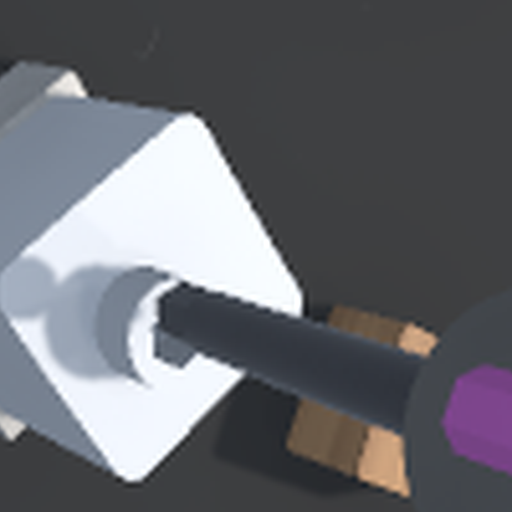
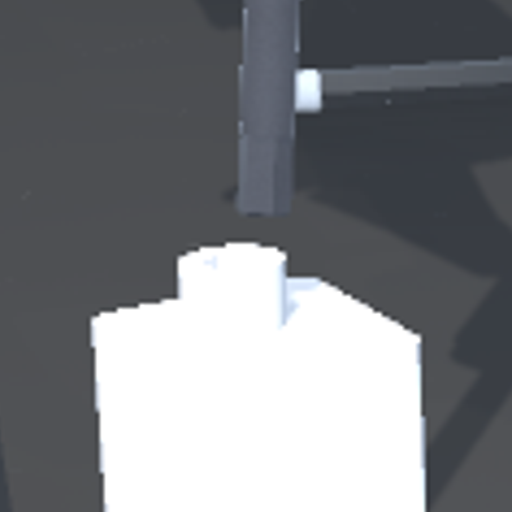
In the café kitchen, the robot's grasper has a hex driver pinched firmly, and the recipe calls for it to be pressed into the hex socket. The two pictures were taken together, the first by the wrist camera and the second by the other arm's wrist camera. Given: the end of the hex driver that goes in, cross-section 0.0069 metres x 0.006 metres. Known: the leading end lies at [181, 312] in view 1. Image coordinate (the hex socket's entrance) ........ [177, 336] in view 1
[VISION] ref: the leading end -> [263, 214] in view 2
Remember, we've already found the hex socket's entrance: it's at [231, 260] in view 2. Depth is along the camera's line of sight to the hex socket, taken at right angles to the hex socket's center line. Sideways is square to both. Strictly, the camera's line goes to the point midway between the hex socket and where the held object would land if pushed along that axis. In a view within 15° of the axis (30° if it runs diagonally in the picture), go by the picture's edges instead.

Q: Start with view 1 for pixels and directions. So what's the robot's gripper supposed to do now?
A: Swing the hex driver's rear end 11 deg away from the camera, pivoting on its leading end. Roll it 7 deg counterclockwise, as seen from its rear end. Shift the hex driver 3 mm down in the image and 4 mm away from the camera. Then slide it straight in.
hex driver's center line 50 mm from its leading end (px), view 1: [388, 387]
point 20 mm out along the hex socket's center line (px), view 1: [274, 371]
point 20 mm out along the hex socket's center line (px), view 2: [222, 104]
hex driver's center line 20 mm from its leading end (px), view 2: [270, 54]
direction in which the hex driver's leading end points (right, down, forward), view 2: [-0.04, 1.00, 0.04]
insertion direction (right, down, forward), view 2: [0.03, 0.97, 0.22]
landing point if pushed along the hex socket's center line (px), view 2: [266, 254]
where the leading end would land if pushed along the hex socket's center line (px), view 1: [157, 304]

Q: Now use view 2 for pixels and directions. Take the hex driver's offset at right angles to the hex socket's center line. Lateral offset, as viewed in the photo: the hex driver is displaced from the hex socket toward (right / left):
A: Right

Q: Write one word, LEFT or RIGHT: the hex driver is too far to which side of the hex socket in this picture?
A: RIGHT

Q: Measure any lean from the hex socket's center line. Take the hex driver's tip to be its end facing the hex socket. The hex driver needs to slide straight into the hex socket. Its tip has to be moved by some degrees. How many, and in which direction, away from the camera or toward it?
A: 10 degrees, away from the camera.

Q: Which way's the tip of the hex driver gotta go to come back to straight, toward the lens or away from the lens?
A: Away
